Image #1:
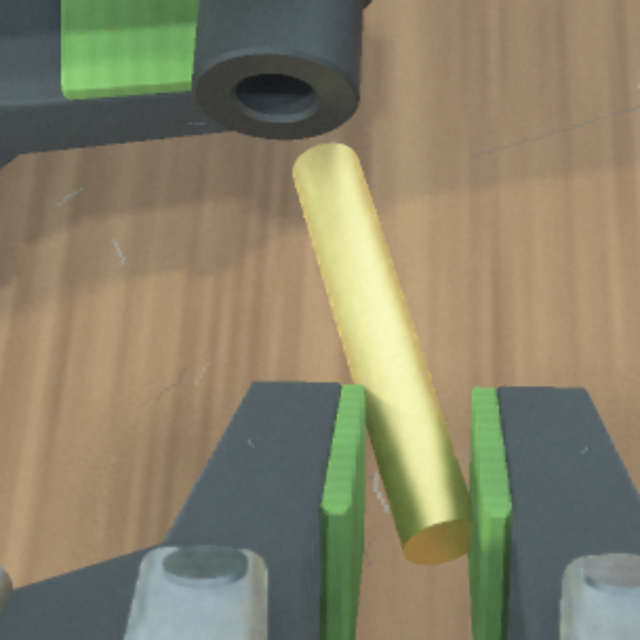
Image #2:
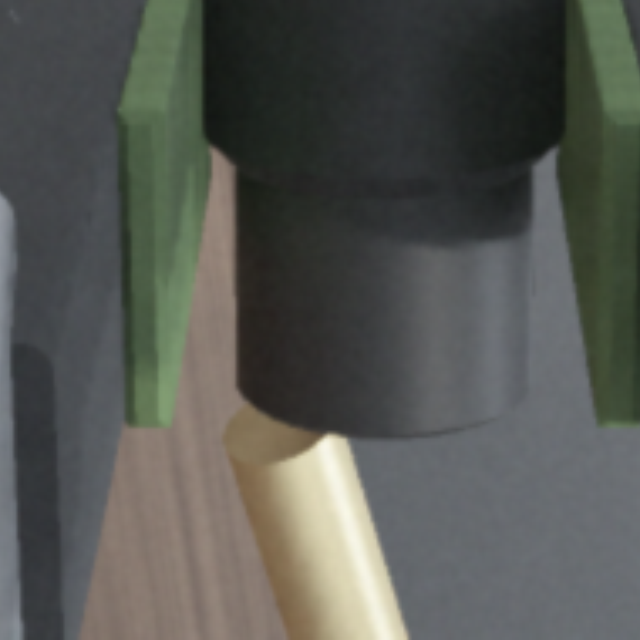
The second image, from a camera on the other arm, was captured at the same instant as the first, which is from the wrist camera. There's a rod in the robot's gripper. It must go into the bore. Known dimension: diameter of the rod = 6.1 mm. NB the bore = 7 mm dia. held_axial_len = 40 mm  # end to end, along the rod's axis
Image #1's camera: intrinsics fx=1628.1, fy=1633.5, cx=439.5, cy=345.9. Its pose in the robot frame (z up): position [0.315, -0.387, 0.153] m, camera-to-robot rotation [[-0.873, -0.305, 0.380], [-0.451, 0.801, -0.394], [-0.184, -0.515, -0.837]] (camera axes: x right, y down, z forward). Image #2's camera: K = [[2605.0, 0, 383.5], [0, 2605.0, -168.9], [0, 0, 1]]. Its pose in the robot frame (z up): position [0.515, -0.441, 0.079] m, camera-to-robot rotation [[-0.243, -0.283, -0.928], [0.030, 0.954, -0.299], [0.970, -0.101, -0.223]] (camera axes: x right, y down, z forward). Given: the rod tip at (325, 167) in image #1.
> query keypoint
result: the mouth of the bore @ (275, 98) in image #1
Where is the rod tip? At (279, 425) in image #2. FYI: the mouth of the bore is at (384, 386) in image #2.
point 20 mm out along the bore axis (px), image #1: (262, 307)
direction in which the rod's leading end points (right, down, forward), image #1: [-0.26, -0.77, 0.59]
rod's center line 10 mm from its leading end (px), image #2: (327, 574)
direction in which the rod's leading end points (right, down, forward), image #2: [-0.24, -0.88, -0.41]
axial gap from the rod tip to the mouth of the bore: 4 mm
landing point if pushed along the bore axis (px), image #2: (279, 356)
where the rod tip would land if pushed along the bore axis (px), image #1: (327, 132)
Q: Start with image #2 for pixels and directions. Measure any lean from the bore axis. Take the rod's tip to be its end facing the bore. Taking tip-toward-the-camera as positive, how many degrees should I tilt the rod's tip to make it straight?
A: -16 degrees
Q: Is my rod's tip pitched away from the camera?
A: No.
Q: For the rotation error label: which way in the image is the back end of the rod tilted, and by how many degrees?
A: Right, 14°
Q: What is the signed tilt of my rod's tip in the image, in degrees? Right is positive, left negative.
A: -14°
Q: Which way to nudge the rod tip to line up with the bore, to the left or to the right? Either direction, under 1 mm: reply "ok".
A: right
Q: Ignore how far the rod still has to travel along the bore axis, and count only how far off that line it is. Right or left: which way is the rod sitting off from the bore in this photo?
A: left
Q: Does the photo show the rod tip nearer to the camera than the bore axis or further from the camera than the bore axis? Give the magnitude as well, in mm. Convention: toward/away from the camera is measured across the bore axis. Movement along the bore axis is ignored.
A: further, 4 mm
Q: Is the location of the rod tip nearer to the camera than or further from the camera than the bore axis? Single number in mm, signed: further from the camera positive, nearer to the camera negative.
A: 4
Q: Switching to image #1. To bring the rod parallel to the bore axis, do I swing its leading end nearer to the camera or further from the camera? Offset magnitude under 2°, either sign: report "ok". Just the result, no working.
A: nearer
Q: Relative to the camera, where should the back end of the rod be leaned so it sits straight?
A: Away from the camera
